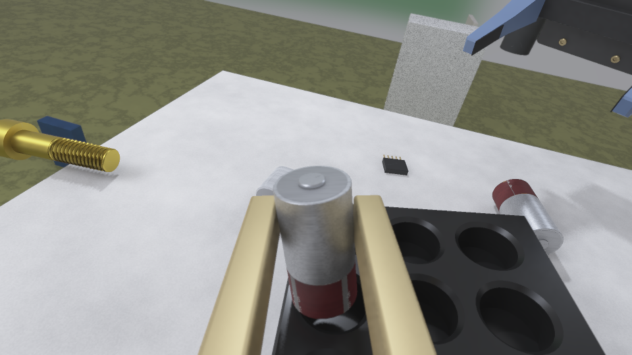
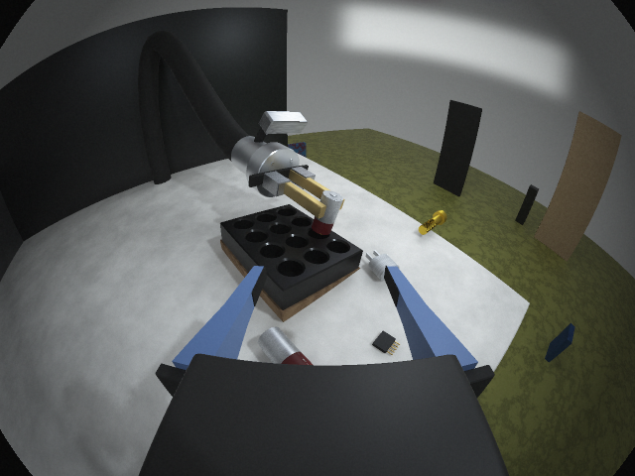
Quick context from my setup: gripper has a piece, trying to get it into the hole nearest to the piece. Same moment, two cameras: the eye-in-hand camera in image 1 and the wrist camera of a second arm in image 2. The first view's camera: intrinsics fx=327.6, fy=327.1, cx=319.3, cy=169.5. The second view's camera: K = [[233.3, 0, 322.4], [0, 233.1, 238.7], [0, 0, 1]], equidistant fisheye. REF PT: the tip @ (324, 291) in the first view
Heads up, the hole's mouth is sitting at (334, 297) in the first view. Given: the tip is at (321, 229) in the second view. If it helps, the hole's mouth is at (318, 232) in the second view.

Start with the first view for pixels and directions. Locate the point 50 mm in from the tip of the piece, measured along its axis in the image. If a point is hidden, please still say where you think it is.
(312, 182)
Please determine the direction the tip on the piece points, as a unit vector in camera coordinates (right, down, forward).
[0.09, 0.89, 0.45]
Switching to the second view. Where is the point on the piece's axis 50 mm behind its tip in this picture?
(333, 195)
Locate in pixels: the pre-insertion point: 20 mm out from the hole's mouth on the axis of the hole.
(320, 218)
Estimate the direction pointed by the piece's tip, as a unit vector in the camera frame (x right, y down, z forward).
[-0.30, 0.79, 0.54]
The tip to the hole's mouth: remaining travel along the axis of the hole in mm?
3.6 mm
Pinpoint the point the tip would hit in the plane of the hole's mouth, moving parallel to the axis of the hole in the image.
(320, 231)
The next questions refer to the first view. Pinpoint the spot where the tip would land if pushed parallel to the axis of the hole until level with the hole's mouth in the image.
(324, 297)
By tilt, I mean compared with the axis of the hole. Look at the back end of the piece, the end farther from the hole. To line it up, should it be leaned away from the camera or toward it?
Toward it
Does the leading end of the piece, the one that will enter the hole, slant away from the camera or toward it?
toward
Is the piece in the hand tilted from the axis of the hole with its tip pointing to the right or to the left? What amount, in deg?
Right, 6 degrees
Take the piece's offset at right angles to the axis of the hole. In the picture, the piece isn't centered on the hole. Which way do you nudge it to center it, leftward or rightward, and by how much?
Rightward, 4.3 mm
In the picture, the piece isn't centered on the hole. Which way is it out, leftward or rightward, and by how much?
Leftward, 4.3 mm
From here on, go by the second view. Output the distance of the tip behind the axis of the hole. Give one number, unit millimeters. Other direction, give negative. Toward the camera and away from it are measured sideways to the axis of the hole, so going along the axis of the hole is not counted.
3.3
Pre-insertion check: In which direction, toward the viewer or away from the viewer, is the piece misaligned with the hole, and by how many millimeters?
Away from the viewer, 3.3 mm
